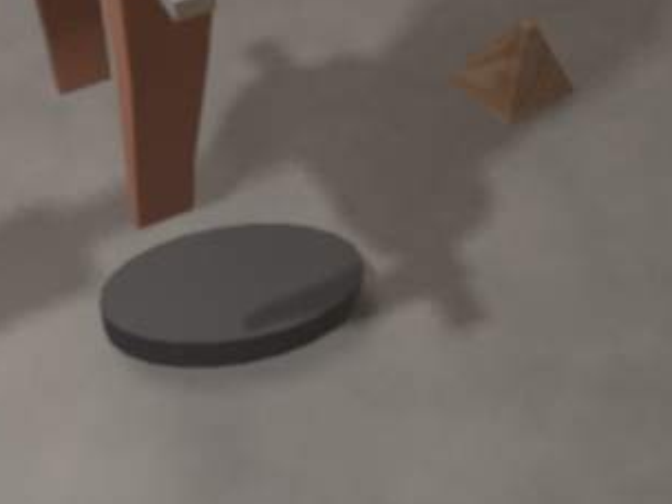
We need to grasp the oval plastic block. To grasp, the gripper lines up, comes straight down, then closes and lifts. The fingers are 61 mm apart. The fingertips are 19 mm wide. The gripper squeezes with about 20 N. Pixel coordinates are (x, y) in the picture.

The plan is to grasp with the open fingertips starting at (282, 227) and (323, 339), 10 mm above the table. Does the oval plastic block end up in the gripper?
Yes
